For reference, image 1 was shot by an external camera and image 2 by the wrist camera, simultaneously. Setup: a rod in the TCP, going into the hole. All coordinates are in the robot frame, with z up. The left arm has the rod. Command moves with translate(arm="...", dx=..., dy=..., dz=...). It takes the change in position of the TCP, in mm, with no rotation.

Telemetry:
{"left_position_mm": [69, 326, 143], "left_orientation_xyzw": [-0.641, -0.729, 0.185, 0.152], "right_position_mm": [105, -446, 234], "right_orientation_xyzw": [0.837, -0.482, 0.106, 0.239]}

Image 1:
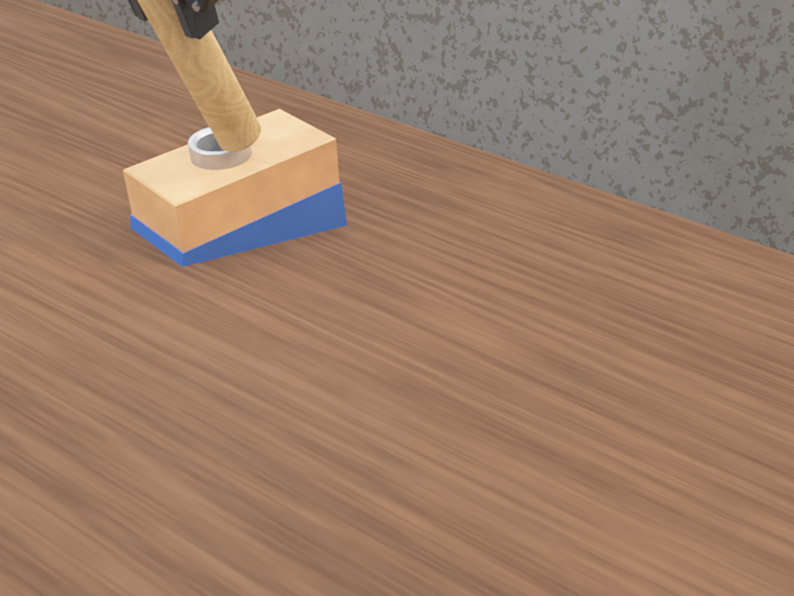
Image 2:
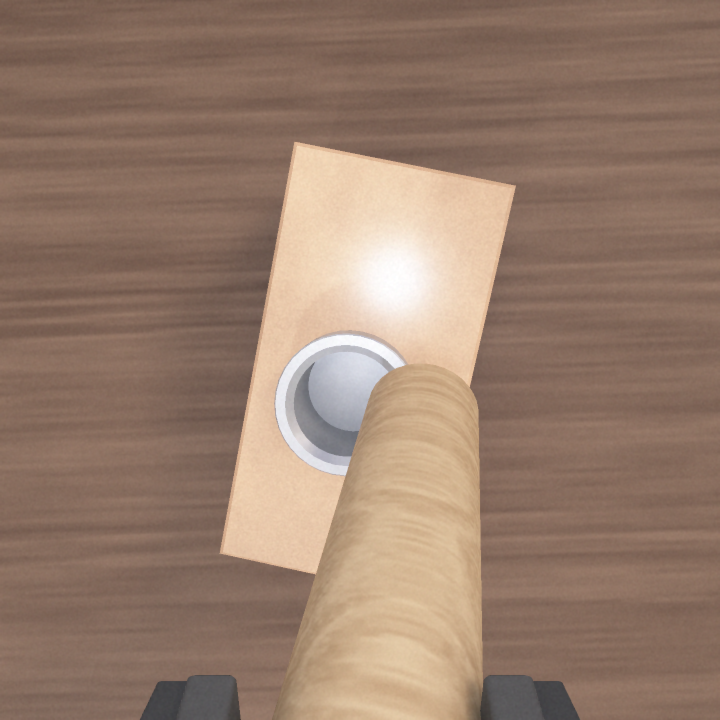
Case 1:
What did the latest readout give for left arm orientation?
[-0.641, -0.729, 0.185, 0.152]
